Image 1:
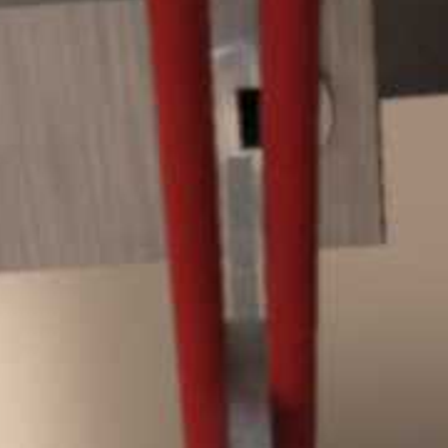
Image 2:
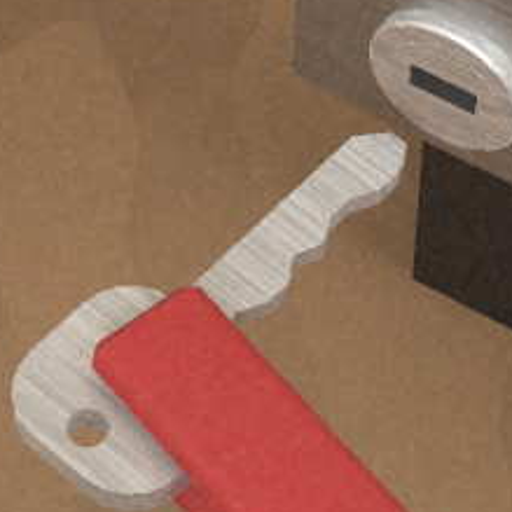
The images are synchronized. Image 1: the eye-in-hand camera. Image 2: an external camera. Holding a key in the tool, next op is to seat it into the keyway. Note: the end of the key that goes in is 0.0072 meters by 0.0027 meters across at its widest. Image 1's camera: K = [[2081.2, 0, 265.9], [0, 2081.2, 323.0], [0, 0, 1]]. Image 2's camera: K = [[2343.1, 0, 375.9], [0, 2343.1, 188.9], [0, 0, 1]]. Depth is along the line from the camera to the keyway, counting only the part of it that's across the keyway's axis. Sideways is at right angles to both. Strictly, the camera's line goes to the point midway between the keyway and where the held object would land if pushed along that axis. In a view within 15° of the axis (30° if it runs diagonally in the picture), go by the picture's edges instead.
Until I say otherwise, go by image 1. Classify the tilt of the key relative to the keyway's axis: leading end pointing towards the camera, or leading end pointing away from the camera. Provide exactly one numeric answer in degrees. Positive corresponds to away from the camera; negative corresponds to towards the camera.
-10
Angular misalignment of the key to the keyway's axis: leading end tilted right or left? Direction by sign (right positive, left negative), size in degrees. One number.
0
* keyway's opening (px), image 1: [253, 118]
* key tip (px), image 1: [239, 163]
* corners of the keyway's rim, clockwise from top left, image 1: [235, 88], [266, 85], [271, 147], [240, 150]
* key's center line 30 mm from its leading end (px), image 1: [247, 367]
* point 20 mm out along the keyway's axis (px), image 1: [257, 215]
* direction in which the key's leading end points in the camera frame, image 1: [-0.04, -0.71, 0.70]
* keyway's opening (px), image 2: [443, 89]
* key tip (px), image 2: [397, 145]
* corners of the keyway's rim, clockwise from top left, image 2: [410, 63], [477, 95], [475, 115], [409, 83]
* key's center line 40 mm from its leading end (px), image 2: [124, 403]
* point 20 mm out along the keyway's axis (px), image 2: [344, 224]
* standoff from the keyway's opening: 9.9 mm
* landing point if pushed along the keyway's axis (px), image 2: [445, 80]
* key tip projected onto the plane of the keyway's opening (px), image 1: [237, 117]
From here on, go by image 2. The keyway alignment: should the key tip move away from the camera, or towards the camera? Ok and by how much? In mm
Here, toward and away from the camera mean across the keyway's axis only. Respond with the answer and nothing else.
away, 1.7 mm
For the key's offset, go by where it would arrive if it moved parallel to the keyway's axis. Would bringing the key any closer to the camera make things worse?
Yes
